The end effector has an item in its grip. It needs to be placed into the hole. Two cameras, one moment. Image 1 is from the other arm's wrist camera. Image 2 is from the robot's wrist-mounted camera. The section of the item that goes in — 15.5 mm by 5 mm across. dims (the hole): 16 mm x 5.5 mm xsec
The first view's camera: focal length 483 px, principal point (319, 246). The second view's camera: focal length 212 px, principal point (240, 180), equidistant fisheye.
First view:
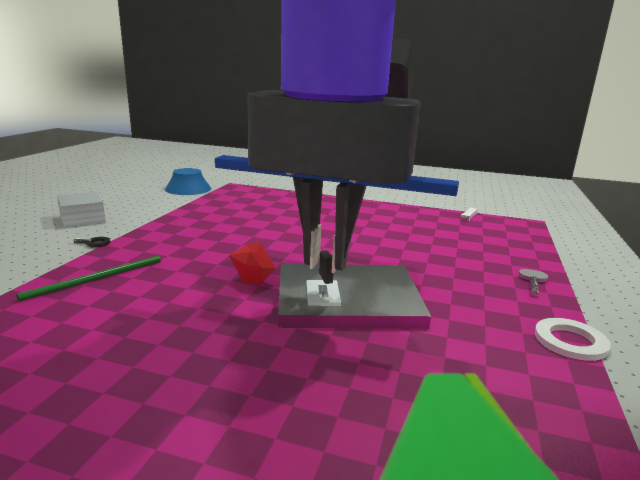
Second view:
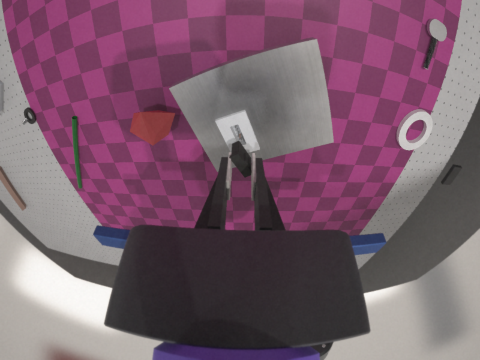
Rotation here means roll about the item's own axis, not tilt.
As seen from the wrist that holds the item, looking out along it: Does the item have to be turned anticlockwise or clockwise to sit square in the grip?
Clockwise

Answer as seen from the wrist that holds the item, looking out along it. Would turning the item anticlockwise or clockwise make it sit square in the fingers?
Clockwise

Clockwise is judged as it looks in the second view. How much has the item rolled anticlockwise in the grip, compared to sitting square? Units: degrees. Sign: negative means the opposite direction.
+31

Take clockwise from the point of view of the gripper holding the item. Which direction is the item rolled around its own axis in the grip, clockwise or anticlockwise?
Anticlockwise

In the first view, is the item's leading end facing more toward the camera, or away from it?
Away
